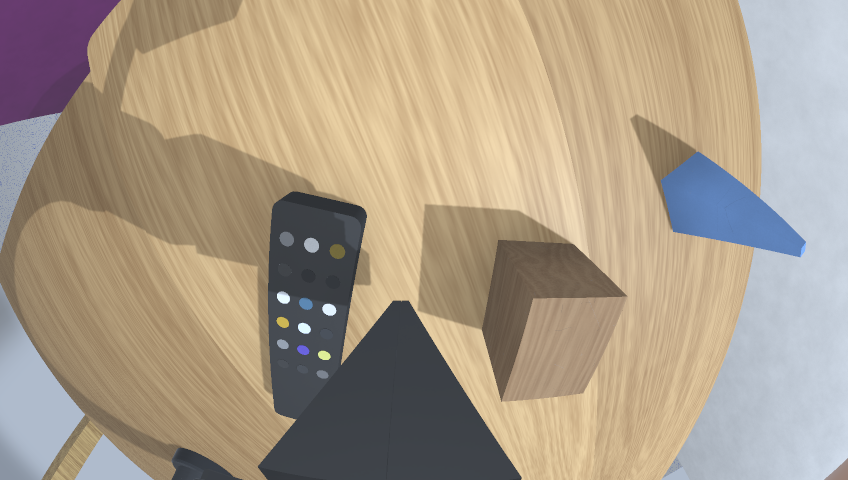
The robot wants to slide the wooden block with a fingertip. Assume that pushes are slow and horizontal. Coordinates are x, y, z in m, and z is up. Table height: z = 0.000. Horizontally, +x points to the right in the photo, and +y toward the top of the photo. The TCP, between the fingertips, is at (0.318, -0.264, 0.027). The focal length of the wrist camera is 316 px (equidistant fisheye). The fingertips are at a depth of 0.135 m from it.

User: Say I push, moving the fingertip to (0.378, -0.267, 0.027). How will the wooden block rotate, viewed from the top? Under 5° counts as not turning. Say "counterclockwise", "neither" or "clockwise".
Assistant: neither

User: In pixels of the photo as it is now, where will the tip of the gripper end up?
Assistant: (531, 317)

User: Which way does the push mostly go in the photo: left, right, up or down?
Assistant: right

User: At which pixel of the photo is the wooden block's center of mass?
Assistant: (543, 317)

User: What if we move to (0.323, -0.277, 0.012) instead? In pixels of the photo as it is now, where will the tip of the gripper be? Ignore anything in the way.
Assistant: (413, 319)

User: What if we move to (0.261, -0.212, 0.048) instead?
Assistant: (230, 222)

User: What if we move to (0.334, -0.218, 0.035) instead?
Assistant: (440, 222)

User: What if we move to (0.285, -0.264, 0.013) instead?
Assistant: (334, 297)

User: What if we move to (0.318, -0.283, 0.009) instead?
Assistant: (404, 325)
